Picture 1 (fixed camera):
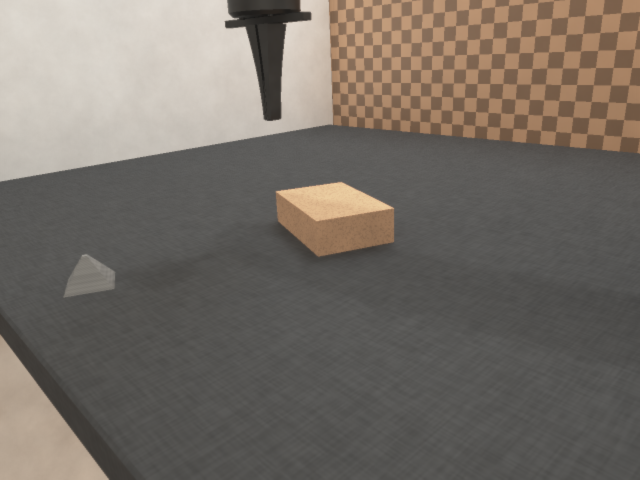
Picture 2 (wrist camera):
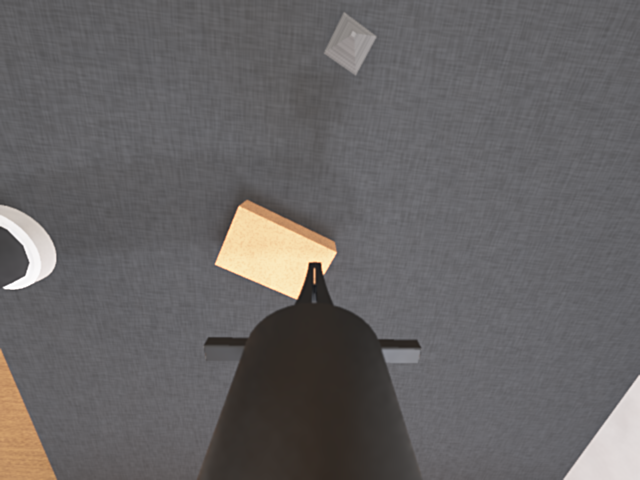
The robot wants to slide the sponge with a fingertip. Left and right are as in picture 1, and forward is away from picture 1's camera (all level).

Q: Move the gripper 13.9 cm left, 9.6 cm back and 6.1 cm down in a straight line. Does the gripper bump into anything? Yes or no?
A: No
